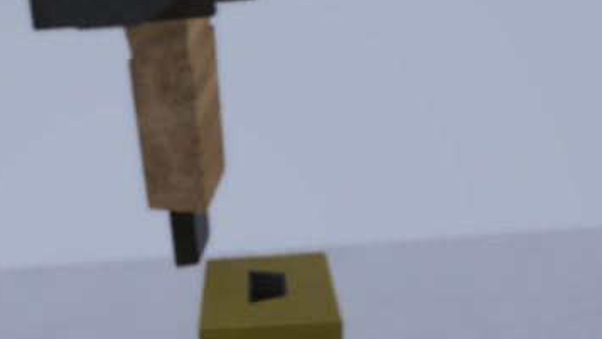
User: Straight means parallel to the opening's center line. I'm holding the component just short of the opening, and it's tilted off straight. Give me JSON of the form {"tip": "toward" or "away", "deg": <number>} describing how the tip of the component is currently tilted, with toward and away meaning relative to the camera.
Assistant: {"tip": "away", "deg": 16}

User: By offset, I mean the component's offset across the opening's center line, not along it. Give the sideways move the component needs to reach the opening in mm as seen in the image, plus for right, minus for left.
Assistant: +7.9 mm

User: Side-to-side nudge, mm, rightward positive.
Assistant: 7.9 mm

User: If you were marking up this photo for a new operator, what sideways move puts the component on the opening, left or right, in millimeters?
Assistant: Right, 7.9 mm

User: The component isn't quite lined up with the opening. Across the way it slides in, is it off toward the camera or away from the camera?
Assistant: away

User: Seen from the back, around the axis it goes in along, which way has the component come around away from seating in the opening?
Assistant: Clockwise
